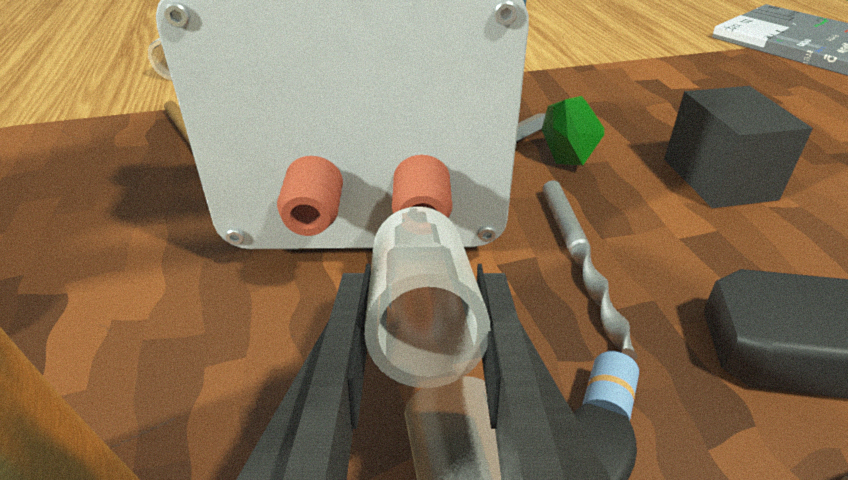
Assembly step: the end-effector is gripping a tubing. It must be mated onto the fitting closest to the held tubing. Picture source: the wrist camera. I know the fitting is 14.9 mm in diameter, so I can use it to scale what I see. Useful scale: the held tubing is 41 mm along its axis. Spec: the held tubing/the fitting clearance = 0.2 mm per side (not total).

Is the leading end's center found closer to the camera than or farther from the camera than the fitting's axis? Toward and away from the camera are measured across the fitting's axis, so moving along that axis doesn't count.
closer
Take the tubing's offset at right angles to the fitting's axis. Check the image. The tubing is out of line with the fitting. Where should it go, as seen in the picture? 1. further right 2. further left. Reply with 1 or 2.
1
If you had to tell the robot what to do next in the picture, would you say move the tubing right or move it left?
I'd say move it right.
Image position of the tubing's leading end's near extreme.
x=416, y=206
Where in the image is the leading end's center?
x=417, y=249
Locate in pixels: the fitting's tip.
x=422, y=215
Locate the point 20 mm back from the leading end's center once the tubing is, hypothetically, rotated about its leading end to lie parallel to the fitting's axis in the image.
x=418, y=314
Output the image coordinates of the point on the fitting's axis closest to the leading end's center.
x=423, y=251
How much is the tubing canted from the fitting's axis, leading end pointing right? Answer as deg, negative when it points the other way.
-2
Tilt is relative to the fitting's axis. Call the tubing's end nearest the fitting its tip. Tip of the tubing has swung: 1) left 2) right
1
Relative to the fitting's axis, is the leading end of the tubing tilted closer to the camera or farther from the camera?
farther
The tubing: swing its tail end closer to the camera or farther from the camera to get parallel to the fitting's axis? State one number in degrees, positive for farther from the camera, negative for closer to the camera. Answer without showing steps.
21
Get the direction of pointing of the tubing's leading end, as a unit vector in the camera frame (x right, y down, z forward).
[-0.05, -0.30, 0.95]
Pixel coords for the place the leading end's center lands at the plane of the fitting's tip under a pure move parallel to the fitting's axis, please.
x=417, y=213
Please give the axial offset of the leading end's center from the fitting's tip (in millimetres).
13.2
